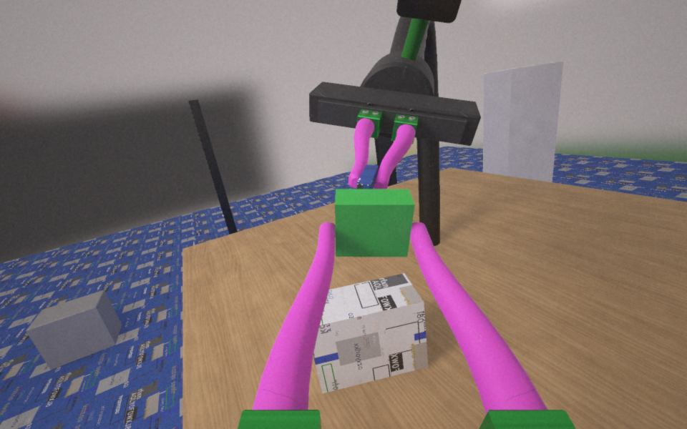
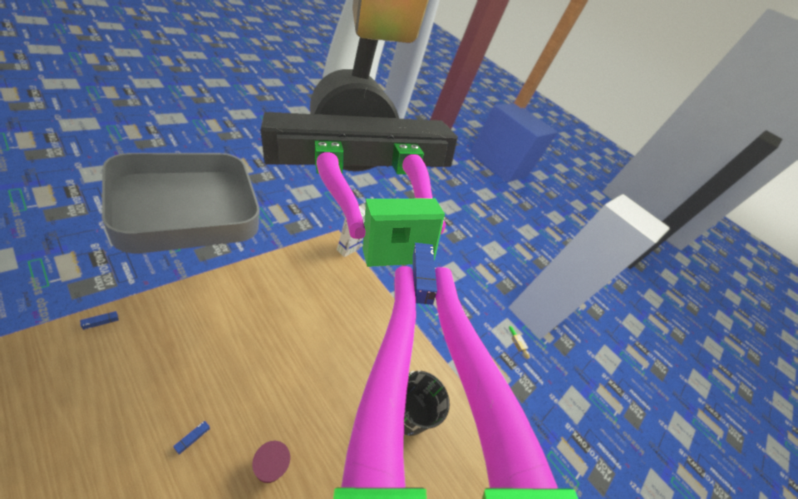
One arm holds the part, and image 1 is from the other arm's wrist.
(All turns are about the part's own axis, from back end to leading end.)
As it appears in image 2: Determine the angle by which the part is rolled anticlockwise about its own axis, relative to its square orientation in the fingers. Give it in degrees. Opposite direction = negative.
-6

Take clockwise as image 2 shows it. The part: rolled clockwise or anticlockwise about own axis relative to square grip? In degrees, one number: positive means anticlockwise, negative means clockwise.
-6

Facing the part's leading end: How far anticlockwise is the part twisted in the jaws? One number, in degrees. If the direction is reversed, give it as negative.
6

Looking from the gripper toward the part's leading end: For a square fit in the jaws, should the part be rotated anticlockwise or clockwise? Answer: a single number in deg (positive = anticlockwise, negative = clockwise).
6
